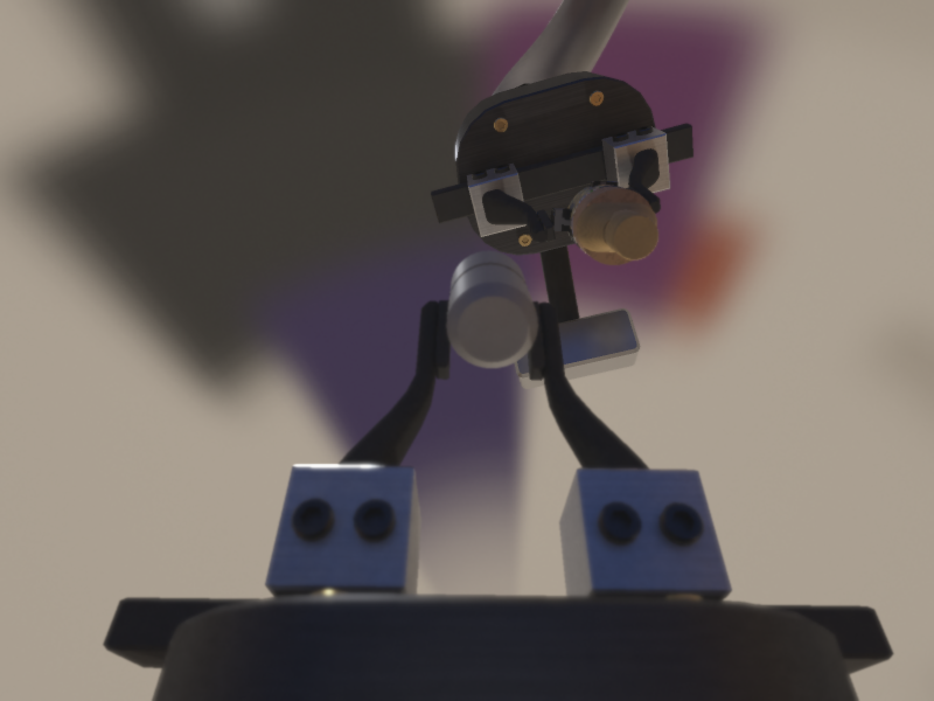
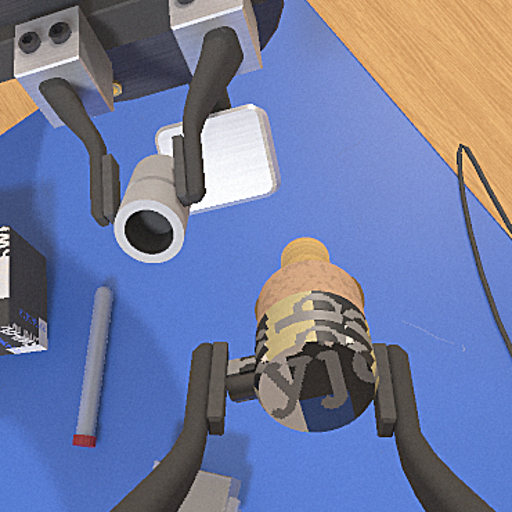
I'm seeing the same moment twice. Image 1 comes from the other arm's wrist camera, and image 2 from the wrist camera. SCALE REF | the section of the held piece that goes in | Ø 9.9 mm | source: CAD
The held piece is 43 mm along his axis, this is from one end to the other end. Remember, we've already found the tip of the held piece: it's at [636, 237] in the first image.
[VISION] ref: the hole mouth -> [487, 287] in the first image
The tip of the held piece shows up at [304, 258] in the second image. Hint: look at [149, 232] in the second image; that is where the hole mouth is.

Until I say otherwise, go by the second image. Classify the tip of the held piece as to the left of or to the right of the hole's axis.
right
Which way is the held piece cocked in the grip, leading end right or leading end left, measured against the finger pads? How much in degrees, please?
left, 1°
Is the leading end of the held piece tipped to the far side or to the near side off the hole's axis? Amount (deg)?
far side, 4°
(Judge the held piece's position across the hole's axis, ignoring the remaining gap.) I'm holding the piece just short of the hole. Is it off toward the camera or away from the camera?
It's off toward the camera.
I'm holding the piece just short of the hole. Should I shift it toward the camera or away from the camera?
I should shift it away from the camera.
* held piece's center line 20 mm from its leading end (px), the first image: [616, 227]
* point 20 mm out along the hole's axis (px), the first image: [485, 264]
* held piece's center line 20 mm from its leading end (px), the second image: [309, 309]
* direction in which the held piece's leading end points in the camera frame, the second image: [0.01, -0.63, 0.78]
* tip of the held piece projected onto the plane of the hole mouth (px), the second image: [303, 232]
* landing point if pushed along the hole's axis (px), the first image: [651, 248]
